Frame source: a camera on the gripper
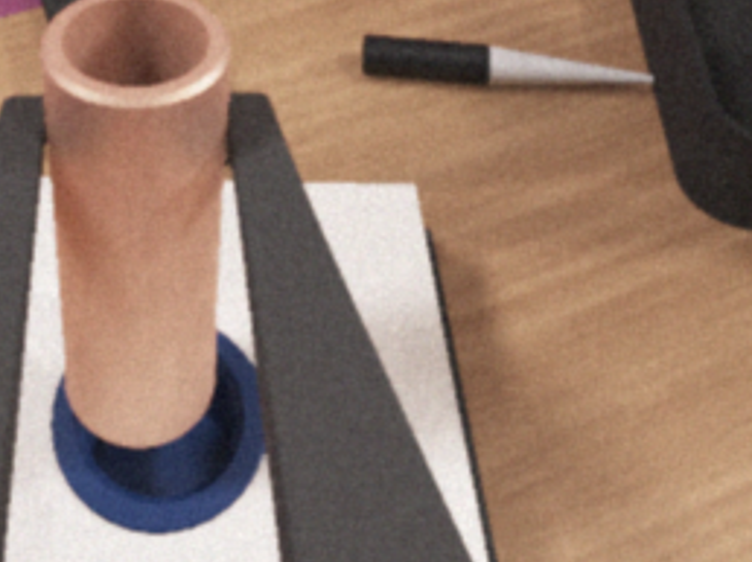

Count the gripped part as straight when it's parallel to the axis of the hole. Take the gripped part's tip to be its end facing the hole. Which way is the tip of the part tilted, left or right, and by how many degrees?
Left, 4 degrees

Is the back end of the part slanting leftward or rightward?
It slants rightward.

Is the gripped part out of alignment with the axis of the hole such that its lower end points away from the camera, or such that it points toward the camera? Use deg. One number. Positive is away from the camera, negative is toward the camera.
-5

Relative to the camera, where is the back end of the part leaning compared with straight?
Away from the camera

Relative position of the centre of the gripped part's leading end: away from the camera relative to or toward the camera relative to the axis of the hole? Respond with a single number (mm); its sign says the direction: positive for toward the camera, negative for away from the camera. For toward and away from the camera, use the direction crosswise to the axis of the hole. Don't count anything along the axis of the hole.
1

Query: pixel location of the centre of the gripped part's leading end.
(139, 373)

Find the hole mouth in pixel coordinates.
(158, 410)

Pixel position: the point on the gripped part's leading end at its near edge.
(147, 446)

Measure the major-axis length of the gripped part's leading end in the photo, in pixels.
148

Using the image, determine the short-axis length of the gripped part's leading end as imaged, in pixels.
136

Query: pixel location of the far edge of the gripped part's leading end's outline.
(132, 310)

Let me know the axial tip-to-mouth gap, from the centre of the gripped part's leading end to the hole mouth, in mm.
16

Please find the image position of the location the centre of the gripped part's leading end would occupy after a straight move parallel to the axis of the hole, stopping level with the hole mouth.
(144, 417)
